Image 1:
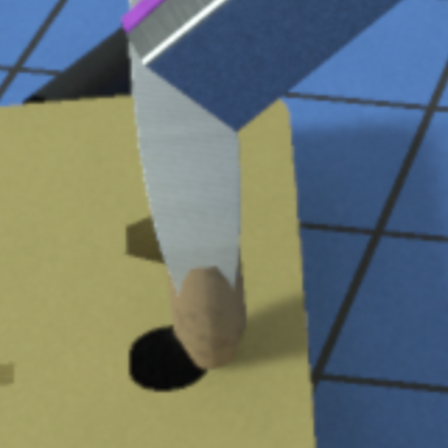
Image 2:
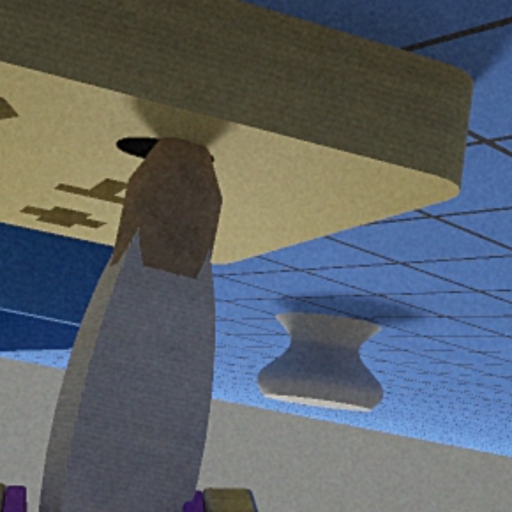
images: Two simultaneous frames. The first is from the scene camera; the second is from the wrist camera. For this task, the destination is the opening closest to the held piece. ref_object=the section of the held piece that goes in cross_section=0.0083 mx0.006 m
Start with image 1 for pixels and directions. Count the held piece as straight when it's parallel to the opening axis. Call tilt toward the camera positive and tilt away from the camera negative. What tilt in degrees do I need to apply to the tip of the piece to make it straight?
-3.0°
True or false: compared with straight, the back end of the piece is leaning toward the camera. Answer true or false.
false
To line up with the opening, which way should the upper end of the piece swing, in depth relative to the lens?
Toward the lens
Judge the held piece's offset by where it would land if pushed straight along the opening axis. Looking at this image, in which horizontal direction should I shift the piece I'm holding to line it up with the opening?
To the left.
